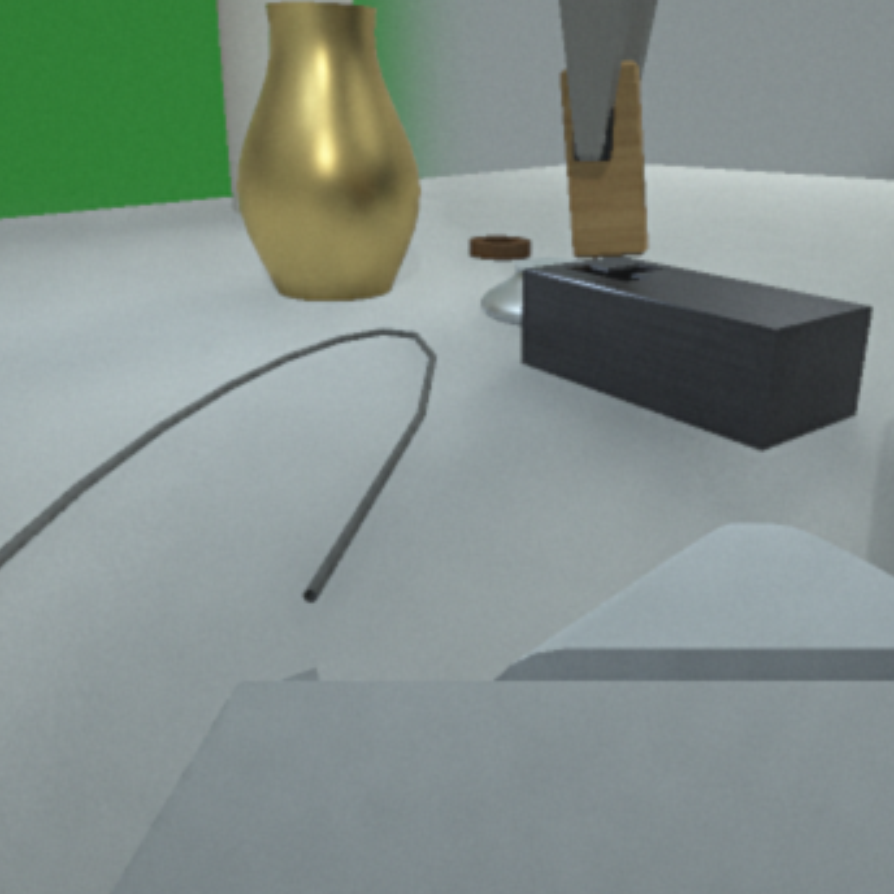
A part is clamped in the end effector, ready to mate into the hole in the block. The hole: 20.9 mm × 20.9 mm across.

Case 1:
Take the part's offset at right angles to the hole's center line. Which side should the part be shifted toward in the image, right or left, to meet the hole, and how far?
Right, 3 mm
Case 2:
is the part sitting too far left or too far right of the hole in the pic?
too far left
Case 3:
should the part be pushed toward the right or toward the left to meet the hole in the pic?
toward the right
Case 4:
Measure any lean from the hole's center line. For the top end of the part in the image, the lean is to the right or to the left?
left
